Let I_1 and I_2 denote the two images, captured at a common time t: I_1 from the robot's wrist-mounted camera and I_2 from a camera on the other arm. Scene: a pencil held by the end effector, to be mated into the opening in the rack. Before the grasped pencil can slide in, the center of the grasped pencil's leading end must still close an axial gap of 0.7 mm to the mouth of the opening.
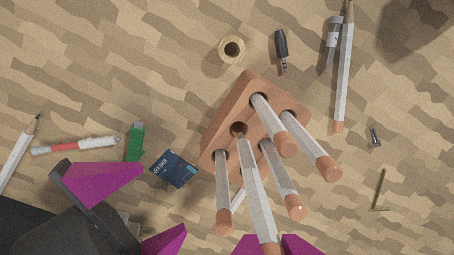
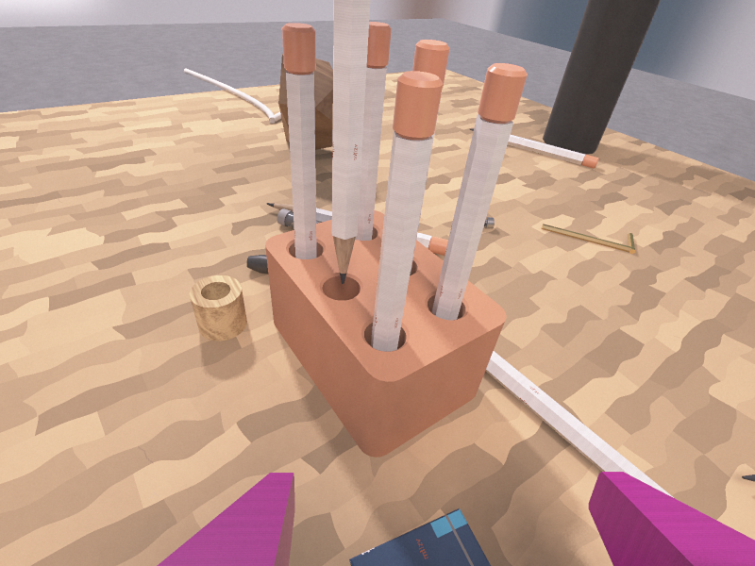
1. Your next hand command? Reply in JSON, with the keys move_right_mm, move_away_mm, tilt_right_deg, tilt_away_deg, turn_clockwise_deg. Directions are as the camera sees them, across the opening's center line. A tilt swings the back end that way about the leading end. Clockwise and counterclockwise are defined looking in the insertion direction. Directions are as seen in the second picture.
{"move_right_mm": -0.4, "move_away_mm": -0.8, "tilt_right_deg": 0, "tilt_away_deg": 0, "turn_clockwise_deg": 0}
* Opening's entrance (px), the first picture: (238, 130)
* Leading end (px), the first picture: (239, 130)
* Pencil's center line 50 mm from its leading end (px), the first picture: (247, 163)
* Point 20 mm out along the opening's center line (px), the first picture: (241, 141)
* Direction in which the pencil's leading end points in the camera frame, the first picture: [-0.05, -0.38, 0.92]
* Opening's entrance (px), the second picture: (341, 285)
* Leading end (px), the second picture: (342, 283)
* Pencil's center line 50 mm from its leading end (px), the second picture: (346, 153)
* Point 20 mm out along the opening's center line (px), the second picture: (343, 241)
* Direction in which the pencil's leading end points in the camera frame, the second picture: [-0.08, 0.76, 0.65]
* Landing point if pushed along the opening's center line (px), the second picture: (342, 284)
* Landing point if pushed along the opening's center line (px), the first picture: (239, 130)
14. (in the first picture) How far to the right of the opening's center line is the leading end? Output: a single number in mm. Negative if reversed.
+0.9
